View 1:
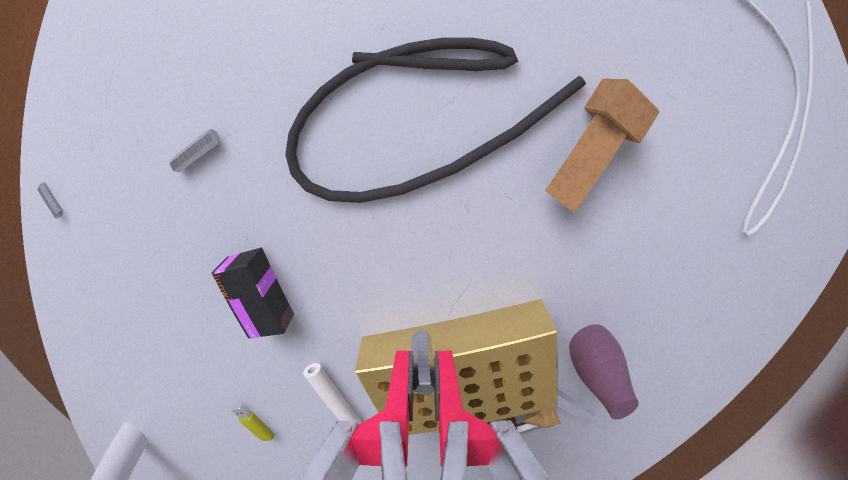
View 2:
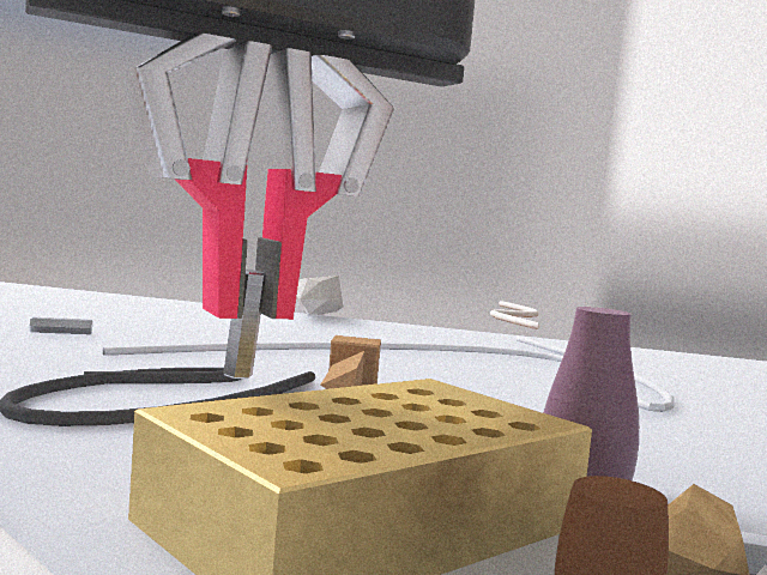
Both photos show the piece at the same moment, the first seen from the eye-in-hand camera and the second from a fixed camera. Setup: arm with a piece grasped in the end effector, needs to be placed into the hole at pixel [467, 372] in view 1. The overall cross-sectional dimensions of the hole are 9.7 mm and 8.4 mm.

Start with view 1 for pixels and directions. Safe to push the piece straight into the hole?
Not yet. Swing the piece's tail end 3 degrees to the left and 2 degrees nearer to the camera, pivoting on its tip. Roll it 14 degrees anticlockwise, as seen from its tail end. Shift the piece 2.21 cm to the right and 3.02 cm further from the camera. Then push it straight in.
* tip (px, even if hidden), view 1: [421, 336]
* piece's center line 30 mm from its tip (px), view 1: [424, 384]
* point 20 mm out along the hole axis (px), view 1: [471, 401]
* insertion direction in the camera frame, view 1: [0.00, -0.42, 0.91]
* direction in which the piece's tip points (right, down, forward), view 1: [-0.05, -0.45, 0.89]
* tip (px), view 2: [237, 375]
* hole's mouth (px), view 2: [346, 401]
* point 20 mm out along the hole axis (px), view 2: [351, 334]
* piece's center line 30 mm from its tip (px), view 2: [250, 281]
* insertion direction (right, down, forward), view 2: [-0.09, 0.99, 0.10]
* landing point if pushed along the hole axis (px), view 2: [237, 380]
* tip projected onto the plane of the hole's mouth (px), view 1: [421, 334]
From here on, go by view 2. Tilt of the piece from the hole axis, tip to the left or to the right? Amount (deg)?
left, 4 degrees
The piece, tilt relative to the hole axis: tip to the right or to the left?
left
